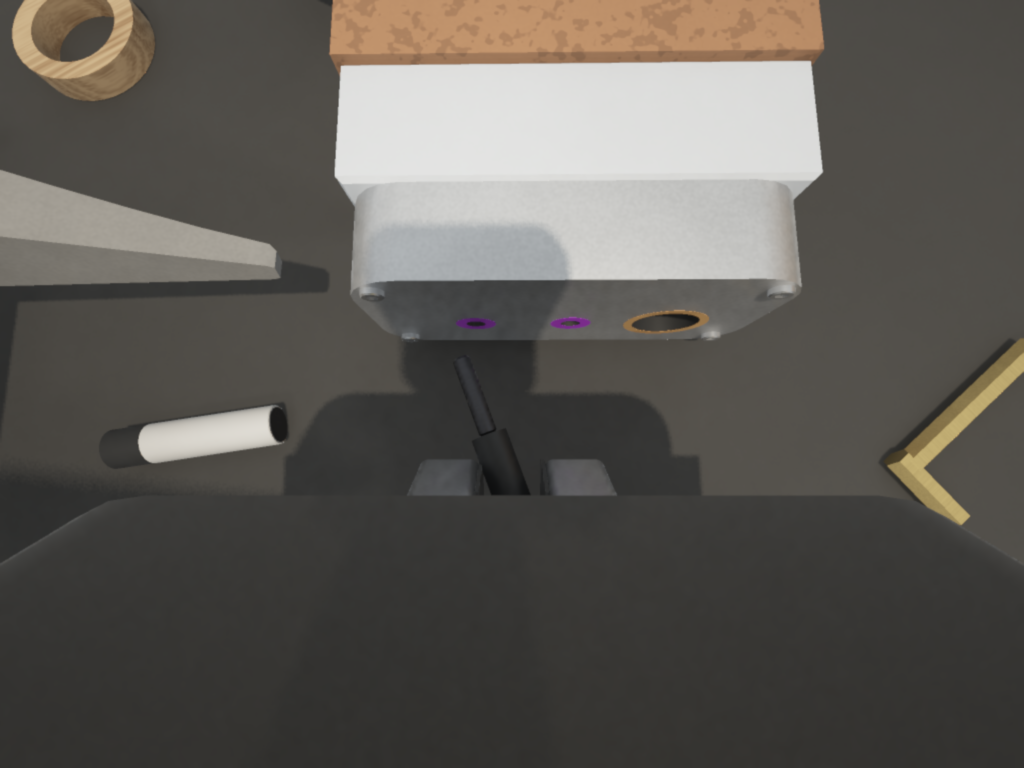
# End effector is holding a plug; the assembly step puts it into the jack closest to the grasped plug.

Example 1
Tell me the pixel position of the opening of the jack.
[476, 323]

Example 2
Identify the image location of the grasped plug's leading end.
[460, 357]

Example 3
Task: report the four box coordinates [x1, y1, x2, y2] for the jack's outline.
[466, 321, 485, 326]

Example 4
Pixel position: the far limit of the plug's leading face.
[460, 359]

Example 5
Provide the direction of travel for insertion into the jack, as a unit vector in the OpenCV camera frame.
[0.00, -0.99, 0.15]

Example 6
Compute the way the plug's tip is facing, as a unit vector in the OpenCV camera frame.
[-0.35, -0.93, 0.13]

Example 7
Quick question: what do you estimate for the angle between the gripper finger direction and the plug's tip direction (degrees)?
69°

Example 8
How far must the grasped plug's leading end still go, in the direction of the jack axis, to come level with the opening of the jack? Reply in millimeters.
10 mm

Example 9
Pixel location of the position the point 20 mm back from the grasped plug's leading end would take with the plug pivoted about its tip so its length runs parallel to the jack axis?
[459, 449]

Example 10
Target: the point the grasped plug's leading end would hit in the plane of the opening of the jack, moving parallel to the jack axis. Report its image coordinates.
[461, 315]

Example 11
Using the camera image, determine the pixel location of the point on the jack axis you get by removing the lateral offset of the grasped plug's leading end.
[475, 363]

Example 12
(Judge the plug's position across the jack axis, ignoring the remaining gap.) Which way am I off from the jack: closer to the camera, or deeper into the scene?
Closer to the camera.

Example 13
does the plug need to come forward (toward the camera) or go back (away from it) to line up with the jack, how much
back, 7 mm

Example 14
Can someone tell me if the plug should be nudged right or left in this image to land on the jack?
It should be nudged right.

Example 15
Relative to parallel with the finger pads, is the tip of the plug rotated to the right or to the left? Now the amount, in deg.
left, 21°

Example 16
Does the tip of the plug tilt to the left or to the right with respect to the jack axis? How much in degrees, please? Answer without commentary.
left, 20°

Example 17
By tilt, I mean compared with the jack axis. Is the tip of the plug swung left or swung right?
It's swung left.
